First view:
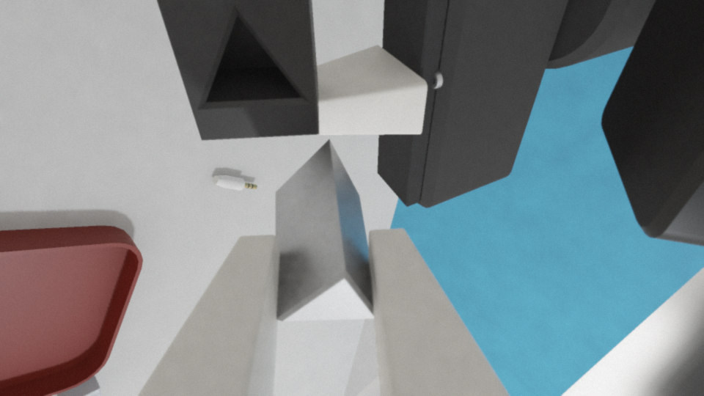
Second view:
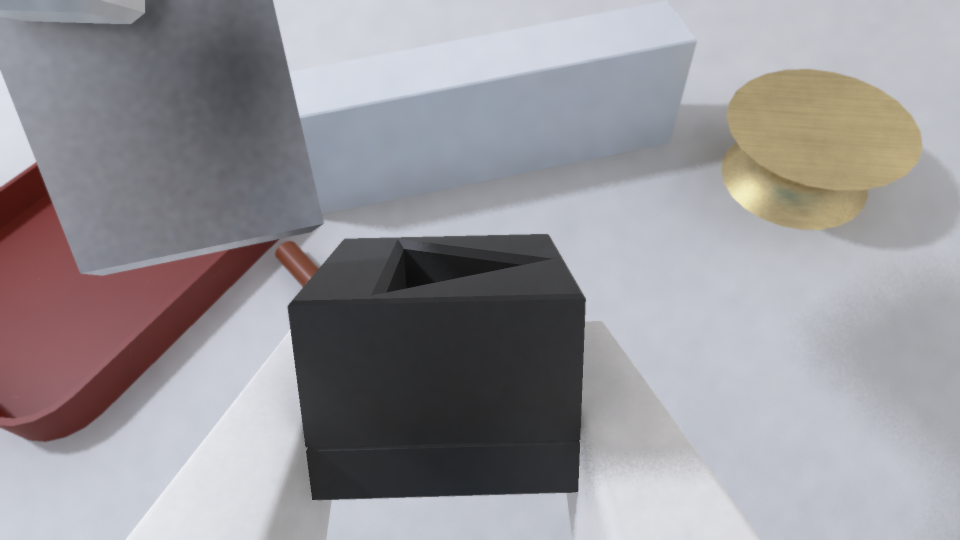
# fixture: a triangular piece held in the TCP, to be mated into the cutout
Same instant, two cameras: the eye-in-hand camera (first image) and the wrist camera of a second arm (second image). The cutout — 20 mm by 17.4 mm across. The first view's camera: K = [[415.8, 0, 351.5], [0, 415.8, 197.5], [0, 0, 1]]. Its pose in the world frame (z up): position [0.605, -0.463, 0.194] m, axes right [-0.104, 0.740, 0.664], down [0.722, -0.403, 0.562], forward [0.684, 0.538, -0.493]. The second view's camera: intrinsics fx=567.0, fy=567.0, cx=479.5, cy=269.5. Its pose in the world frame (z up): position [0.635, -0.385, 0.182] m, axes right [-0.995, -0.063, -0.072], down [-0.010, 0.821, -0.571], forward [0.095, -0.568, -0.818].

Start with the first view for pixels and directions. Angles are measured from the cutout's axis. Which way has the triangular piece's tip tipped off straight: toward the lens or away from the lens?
Toward the lens, by 6°.
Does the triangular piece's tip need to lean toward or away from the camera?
It needs to lean away from the camera.
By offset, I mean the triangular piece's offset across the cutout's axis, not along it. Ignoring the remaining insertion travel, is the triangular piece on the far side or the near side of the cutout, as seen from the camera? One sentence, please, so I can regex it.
It is on the far side.
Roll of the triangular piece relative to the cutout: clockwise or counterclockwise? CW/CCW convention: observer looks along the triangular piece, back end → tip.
clockwise
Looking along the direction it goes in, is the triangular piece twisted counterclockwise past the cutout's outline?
No.
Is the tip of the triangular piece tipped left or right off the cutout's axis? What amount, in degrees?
left, 4°
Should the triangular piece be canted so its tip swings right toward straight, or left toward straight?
Right
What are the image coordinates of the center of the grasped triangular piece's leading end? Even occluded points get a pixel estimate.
(321,174)
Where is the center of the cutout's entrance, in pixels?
(248,76)
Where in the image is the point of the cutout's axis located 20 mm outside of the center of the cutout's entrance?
(235,136)
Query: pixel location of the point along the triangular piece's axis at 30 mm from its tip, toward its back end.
(333,298)
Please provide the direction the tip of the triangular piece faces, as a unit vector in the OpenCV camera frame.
[-0.12, -0.76, 0.64]
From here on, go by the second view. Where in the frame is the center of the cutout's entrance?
(442,261)
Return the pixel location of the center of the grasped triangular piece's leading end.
(216,239)
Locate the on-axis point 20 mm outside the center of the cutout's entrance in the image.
(435,88)
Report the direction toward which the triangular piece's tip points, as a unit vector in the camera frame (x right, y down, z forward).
[0.13, 0.93, 0.34]
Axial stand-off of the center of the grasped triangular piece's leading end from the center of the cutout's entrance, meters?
0.0065 m
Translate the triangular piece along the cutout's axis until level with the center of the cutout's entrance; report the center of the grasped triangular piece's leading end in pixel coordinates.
(226,303)
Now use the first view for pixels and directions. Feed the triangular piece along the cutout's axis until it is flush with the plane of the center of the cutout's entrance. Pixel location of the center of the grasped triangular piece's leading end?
(320,156)
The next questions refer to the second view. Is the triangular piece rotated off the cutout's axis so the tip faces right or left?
right
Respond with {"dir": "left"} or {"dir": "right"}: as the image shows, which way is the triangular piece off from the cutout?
{"dir": "left"}
